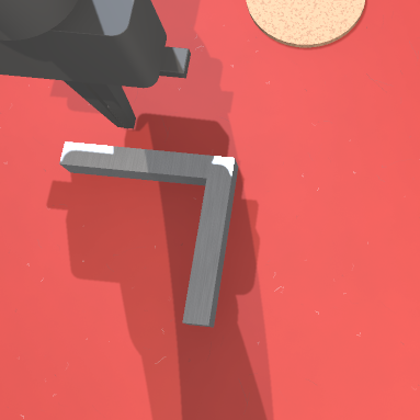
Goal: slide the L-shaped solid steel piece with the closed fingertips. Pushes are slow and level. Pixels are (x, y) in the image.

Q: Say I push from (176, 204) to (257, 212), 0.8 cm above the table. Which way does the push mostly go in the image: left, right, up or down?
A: right

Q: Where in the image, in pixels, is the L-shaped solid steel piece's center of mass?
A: (177, 203)

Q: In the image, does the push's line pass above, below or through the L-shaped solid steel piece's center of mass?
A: Through it

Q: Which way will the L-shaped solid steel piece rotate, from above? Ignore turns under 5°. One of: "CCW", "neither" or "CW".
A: neither
